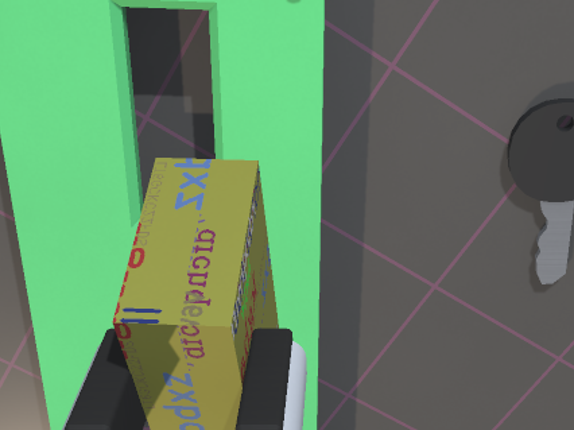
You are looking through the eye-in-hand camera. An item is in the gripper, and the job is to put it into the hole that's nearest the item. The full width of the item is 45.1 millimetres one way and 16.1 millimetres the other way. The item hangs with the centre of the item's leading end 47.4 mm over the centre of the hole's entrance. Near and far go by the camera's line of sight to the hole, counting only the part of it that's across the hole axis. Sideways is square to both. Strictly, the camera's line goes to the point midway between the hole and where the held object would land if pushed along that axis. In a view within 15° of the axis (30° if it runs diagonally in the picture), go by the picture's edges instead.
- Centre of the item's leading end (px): (224, 255)
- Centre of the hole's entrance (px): (171, 122)
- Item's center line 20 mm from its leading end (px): (207, 348)
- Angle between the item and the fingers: 21°
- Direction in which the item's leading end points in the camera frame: [0.05, -0.79, 0.61]
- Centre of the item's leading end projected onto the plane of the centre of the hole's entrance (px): (250, 155)
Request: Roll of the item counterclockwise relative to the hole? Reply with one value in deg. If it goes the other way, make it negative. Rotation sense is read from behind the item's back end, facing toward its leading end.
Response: 2
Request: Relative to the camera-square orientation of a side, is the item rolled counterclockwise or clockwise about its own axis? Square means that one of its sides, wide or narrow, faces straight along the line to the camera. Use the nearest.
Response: Counterclockwise
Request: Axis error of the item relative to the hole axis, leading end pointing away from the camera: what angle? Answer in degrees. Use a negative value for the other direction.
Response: -21
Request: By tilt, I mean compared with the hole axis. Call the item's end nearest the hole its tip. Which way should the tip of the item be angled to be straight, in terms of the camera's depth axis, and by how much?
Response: Away from the camera, 21°
